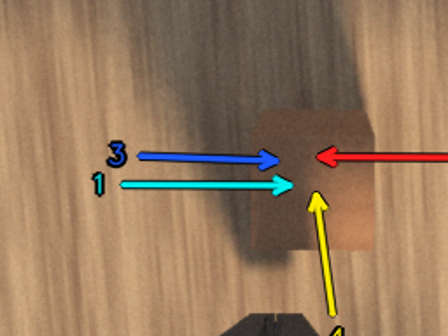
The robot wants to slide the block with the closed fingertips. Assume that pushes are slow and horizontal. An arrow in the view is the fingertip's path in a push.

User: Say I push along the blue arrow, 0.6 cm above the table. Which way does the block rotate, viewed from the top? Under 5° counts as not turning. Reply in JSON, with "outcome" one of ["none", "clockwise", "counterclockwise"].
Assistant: {"outcome": "none"}
